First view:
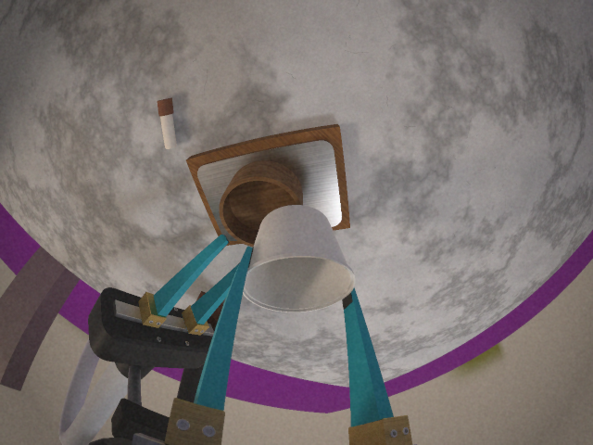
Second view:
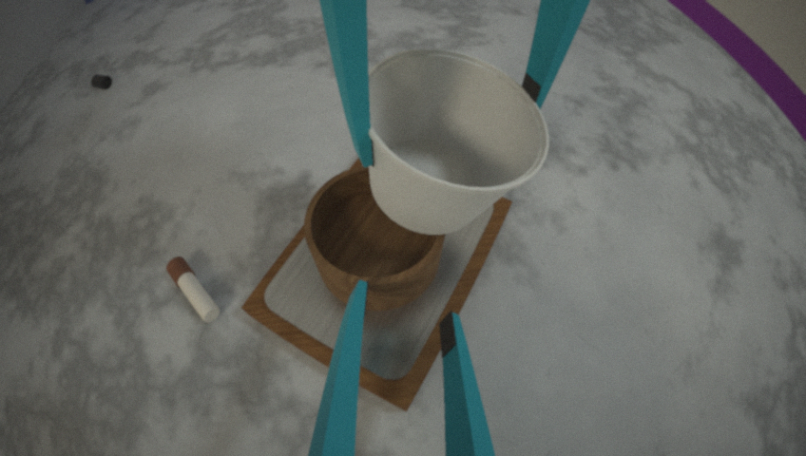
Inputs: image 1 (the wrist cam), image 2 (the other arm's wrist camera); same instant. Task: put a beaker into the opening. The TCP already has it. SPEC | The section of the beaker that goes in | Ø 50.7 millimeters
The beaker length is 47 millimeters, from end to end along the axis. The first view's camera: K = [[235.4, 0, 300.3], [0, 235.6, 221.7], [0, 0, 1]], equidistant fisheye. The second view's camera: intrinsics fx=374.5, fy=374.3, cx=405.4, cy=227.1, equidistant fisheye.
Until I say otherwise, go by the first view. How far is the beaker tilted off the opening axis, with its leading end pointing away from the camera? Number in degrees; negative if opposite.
-10
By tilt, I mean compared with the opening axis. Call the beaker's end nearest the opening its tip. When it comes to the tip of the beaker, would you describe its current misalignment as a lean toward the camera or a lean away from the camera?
Toward
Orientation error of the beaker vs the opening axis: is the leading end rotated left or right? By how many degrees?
Left, 5 degrees
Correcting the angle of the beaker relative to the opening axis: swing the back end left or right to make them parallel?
Left
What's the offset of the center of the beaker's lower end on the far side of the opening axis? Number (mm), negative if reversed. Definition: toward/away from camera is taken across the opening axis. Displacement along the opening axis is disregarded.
4
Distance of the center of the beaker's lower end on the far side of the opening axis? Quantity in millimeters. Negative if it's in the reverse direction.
4
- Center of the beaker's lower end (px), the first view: [295, 231]
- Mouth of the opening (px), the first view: [260, 216]
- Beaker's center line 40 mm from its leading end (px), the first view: [297, 279]
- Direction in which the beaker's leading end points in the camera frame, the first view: [-0.05, -0.71, 0.71]
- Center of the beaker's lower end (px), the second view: [427, 183]
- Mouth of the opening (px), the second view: [374, 218]
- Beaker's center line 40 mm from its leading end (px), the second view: [453, 121]
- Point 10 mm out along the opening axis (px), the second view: [373, 204]
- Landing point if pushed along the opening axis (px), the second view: [426, 192]
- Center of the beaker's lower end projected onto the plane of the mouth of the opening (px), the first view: [295, 225]
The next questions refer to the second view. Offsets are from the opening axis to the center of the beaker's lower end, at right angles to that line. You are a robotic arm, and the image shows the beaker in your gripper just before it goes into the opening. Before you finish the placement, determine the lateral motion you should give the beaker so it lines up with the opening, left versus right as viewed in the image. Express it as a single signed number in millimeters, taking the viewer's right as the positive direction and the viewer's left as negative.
-23 mm
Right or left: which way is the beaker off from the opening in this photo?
It's off to the right.
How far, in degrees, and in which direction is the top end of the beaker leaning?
10° to the right
